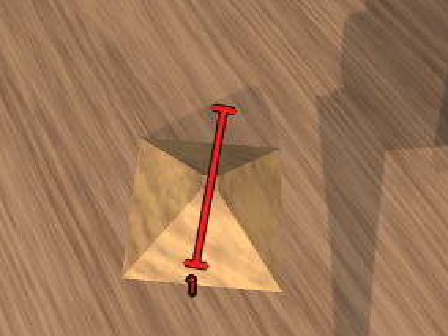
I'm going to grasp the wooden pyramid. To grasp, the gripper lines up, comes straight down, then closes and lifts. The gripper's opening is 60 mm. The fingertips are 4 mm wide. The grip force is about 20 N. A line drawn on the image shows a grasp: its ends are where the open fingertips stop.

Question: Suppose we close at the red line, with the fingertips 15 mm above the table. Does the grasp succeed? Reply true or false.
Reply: false
